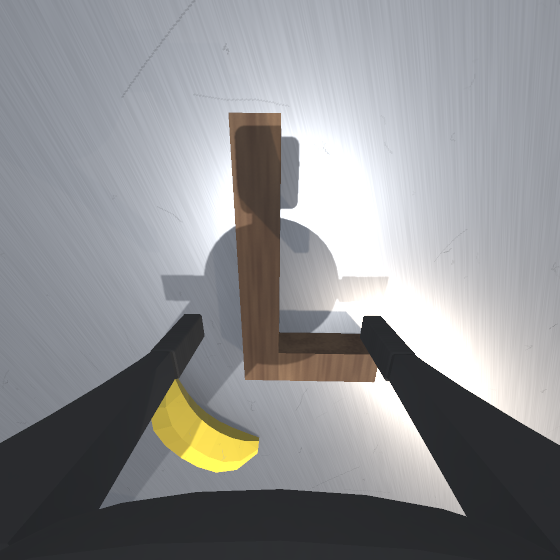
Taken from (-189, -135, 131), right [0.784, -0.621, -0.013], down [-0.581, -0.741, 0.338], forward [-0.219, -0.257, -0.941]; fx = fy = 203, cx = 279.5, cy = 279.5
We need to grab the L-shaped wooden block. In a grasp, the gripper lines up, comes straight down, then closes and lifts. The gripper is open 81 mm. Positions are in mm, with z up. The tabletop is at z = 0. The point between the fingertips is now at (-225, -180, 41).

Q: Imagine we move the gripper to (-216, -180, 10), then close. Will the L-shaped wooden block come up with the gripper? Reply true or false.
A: true
